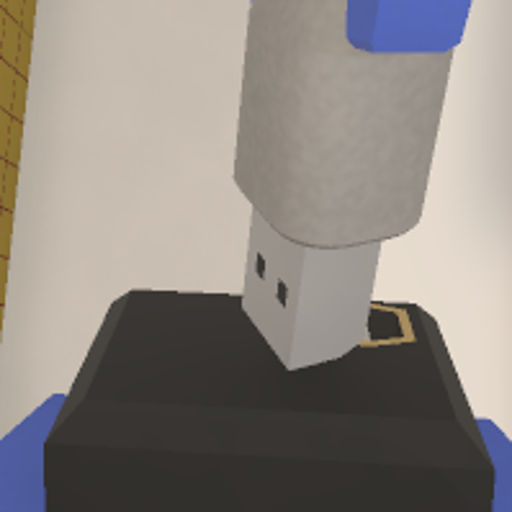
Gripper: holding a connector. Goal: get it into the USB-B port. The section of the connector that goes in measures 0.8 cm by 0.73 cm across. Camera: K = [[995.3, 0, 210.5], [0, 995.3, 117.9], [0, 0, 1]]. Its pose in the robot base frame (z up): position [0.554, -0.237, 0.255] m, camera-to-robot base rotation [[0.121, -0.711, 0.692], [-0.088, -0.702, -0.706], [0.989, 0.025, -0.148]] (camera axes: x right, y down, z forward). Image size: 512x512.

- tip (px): [305, 329]
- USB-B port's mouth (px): [356, 322]
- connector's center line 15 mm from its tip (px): [329, 163]
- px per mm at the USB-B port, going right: 11.3
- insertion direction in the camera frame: [-0.03, 0.98, 0.18]
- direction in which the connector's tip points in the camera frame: [-0.07, 0.89, 0.45]
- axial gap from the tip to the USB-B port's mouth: 3.6 mm
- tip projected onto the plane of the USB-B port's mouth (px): [303, 372]
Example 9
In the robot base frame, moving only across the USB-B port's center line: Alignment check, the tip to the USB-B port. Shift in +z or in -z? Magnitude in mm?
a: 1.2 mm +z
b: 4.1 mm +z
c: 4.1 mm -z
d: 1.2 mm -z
b
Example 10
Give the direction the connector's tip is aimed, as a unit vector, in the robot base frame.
[-0.33, -0.94, -0.12]
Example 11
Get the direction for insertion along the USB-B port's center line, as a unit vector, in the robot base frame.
[-0.58, -0.81, -0.03]
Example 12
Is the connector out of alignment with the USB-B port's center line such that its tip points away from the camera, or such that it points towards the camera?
away
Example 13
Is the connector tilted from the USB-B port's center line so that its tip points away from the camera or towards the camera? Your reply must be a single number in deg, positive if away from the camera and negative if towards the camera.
16
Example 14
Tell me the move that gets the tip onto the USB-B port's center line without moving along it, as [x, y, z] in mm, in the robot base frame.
[9.3, -6.8, 4.1]
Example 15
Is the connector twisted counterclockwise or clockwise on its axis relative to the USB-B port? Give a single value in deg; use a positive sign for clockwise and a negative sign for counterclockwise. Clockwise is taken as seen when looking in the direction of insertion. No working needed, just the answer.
-29
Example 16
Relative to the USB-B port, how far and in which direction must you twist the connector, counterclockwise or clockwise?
Twist it 29° clockwise.
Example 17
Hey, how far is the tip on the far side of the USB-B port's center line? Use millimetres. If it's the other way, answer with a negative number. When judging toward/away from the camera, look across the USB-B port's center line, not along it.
-11.5
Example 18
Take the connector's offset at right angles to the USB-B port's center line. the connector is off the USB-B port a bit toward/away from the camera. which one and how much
toward, 11.5 mm
